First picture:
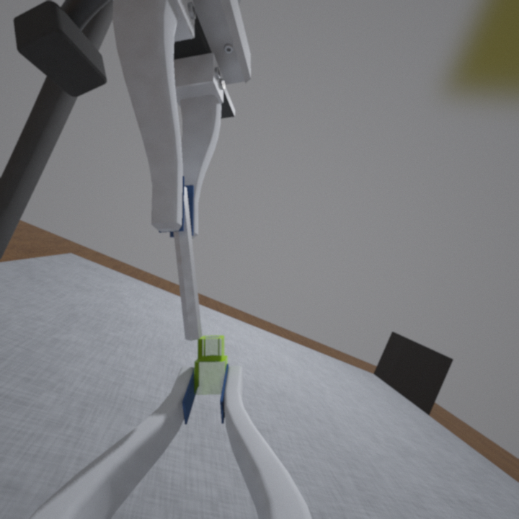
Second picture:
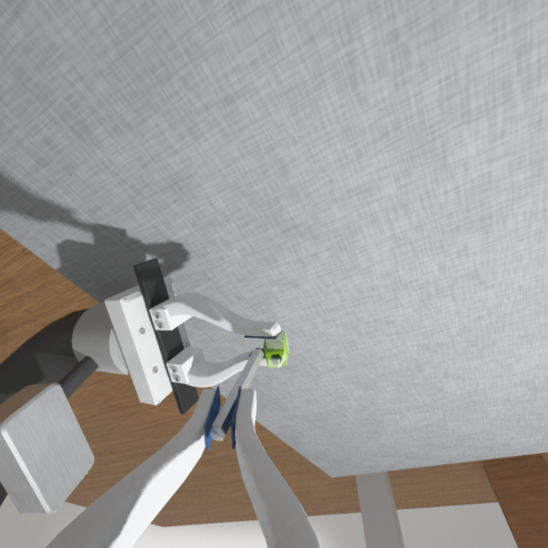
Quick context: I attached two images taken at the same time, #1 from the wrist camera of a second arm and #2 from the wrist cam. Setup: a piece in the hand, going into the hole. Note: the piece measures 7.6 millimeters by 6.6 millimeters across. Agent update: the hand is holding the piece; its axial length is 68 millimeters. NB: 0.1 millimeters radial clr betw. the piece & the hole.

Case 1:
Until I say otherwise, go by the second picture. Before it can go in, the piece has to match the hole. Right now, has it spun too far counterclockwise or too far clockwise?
clockwise

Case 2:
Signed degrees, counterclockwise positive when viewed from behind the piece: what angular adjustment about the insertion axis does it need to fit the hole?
+10

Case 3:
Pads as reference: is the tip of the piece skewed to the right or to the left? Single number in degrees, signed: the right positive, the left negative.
10

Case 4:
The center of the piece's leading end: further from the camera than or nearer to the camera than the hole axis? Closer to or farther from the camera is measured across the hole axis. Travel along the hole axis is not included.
Nearer

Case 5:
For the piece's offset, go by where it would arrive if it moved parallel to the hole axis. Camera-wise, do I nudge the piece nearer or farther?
farther

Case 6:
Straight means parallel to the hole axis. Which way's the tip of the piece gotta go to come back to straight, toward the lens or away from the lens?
Toward

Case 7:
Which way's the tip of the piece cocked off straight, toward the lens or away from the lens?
Away

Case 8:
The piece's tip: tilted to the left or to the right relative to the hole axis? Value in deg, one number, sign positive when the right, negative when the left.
10

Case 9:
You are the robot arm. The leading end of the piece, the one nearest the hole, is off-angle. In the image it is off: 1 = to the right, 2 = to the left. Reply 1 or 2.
1
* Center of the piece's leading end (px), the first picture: (193, 338)
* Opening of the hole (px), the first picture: (211, 336)
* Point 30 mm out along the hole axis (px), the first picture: (211, 274)
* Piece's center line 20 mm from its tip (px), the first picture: (189, 294)
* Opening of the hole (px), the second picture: (275, 359)
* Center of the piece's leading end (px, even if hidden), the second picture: (258, 353)
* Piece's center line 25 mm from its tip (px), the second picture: (246, 375)
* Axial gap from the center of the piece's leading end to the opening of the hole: 0.7 mm
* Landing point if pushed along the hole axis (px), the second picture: (258, 353)
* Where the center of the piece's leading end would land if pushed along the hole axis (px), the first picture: (193, 340)
